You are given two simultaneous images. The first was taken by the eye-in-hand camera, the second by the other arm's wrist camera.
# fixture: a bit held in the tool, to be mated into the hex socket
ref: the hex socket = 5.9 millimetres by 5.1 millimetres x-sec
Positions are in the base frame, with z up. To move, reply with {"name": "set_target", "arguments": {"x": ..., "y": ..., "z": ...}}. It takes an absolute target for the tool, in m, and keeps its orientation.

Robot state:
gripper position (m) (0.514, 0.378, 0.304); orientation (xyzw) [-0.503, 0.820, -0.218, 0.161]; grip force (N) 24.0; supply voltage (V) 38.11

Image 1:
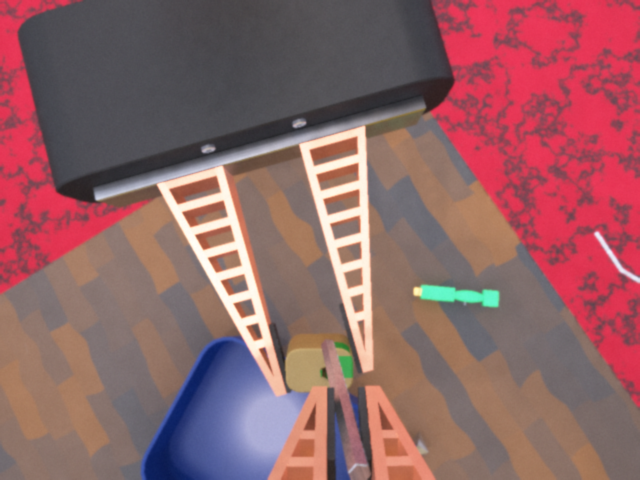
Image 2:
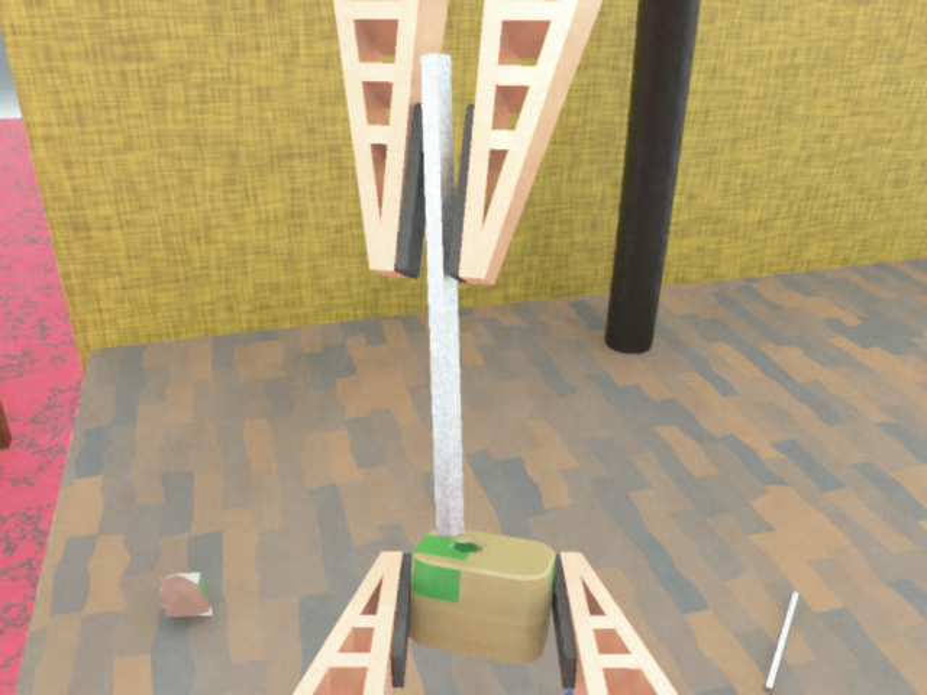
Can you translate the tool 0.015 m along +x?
{"name": "set_target", "arguments": {"x": 0.529, "y": 0.378, "z": 0.304}}
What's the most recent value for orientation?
[-0.503, 0.820, -0.218, 0.161]
